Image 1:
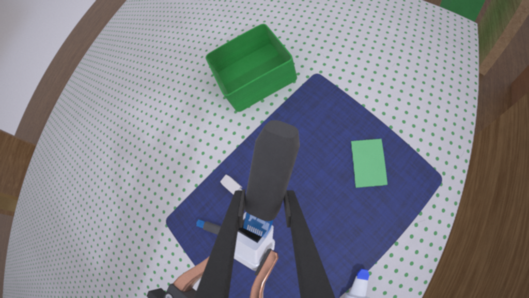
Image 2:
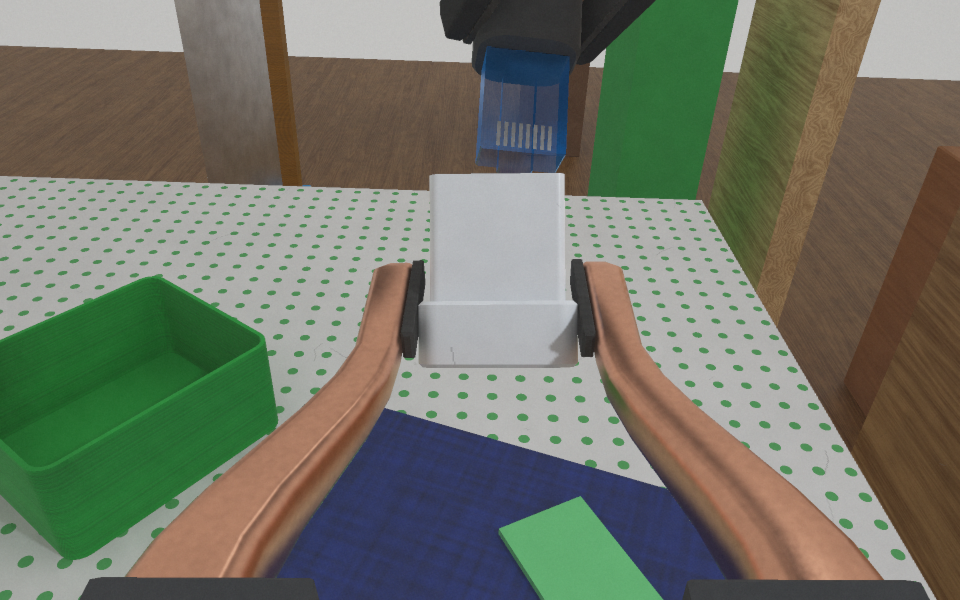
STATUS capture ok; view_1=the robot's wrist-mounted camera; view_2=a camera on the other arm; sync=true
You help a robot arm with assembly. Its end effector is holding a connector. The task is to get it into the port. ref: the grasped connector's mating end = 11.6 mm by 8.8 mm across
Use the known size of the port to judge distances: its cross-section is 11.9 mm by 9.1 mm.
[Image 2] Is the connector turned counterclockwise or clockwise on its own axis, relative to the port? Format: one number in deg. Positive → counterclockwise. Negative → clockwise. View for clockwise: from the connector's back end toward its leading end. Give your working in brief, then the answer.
Across its leading end, its midline runs from (477, 156) to (560, 165)
Matched to the port, that would run from (477, 159) to (561, 163)
So it's rolled about 7° counterclockwise
Answer: 7

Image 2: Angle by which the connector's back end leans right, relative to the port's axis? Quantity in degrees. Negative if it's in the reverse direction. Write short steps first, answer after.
Leading end at (519, 161)
20 mm back along its center line: (526, 30)
If it were straight, that would be at (518, 17)
The difference has a component of 8.3 px right
At about 7.09 px/mm, that's 8.3 / 7.09 = 1.2 mm
Its back end leans asin(1.2 / 20) = 3° that way, so its leading end points left
Answer: 3

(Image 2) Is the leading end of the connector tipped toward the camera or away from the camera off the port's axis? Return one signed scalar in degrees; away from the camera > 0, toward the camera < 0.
-11
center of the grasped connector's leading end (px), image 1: (257, 228)
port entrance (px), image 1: (250, 230)
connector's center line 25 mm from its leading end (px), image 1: (266, 191)
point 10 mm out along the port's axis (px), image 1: (250, 219)
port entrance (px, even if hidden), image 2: (496, 185)
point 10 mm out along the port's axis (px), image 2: (496, 112)
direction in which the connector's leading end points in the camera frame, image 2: [-0.06, 0.98, -0.21]
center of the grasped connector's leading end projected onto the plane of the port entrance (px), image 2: (519, 185)
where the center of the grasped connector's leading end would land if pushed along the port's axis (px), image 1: (257, 232)

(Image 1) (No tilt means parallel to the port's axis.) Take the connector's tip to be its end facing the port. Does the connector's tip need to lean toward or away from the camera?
It needs to lean away from the camera.

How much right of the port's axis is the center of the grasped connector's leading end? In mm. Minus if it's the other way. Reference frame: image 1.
3.0
